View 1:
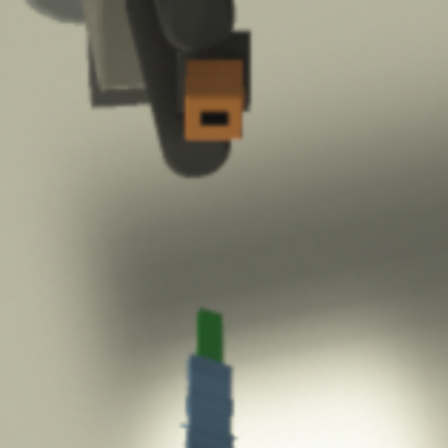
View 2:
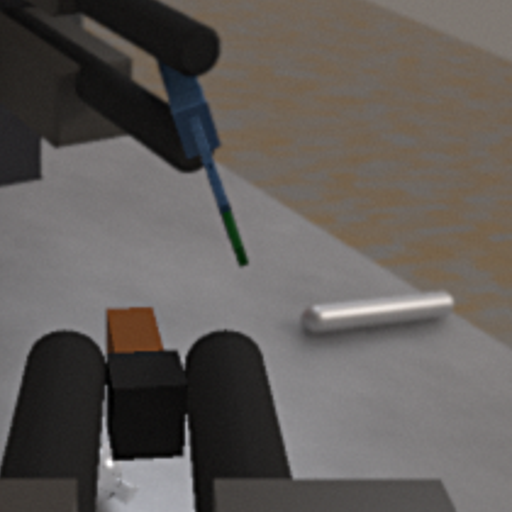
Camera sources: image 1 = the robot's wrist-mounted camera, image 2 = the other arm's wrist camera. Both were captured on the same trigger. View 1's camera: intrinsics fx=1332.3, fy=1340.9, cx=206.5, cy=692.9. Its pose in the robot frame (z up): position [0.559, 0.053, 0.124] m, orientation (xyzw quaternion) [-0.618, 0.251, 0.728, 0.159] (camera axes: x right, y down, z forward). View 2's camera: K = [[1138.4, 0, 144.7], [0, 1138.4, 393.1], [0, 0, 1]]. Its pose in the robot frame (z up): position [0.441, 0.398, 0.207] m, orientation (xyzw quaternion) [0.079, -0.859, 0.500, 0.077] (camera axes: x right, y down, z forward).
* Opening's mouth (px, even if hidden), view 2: [128, 332]

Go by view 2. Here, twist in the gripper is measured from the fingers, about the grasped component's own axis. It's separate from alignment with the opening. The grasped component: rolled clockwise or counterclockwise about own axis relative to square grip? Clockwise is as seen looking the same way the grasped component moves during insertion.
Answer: Clockwise

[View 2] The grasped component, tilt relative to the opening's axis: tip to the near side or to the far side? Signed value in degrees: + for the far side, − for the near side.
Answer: -1

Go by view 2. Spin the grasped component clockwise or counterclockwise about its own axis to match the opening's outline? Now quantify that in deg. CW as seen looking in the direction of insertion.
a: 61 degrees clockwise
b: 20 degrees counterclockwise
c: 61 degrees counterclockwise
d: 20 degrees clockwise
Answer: b
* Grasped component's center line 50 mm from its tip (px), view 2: [202, 145]
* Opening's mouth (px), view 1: [214, 118]
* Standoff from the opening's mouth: 21.7 mm
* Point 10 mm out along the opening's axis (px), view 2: [121, 299]
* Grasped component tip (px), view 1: [209, 315]
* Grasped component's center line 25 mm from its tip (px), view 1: [209, 410]
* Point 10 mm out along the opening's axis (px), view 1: [214, 145]
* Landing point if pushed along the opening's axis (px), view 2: [269, 322]
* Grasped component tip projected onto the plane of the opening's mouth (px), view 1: [210, 249]

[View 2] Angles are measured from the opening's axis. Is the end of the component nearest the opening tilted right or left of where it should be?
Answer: left
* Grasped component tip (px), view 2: [241, 257]

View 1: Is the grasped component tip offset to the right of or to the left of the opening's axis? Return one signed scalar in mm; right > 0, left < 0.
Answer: -0.6

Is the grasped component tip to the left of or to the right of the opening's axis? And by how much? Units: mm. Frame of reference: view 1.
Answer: Left, 0.6 mm
